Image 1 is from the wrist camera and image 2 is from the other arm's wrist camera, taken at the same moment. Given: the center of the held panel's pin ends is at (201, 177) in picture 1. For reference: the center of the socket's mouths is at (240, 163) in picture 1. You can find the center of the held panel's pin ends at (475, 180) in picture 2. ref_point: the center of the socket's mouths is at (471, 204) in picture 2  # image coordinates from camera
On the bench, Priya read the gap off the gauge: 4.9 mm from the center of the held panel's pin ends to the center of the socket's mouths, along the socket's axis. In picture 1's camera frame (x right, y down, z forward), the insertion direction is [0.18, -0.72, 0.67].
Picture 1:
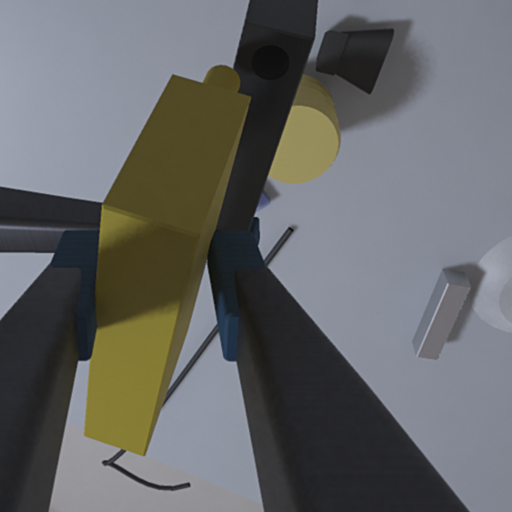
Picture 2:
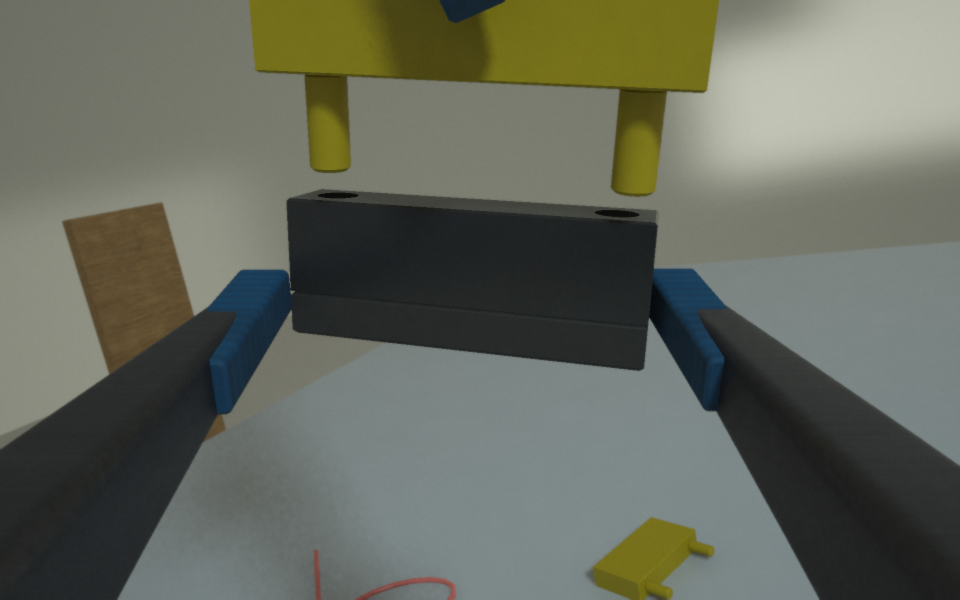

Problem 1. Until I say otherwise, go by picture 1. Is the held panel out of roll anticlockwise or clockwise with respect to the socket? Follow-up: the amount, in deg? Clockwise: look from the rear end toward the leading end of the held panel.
1° anticlockwise

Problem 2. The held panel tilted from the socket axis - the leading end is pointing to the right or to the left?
Right

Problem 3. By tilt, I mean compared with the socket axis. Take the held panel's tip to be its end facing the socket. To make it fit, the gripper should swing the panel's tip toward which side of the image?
Left

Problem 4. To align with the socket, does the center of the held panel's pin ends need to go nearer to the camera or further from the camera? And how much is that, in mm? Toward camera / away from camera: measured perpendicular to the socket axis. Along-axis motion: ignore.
2.1 mm nearer

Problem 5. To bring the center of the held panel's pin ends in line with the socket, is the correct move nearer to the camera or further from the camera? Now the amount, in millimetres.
2.1 mm nearer

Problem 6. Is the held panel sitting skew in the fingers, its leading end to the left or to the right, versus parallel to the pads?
Right

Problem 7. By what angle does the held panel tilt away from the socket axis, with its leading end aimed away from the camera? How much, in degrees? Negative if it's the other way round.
-1

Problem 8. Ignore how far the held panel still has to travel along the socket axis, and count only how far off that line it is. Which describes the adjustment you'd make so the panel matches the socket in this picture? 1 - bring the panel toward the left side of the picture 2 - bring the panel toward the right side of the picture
2

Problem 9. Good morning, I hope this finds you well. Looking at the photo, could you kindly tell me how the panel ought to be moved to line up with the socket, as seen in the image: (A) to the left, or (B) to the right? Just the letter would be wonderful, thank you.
B

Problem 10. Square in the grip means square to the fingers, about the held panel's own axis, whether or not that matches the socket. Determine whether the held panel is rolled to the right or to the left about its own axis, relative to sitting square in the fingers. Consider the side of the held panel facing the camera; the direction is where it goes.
Right
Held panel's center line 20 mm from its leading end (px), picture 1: (175, 242)
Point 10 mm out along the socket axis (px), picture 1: (234, 193)
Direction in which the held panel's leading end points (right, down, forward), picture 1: [0.28, -0.71, 0.65]
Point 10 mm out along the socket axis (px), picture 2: (472, 142)
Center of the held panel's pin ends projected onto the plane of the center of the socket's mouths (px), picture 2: (474, 211)
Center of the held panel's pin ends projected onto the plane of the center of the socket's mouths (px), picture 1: (204, 163)
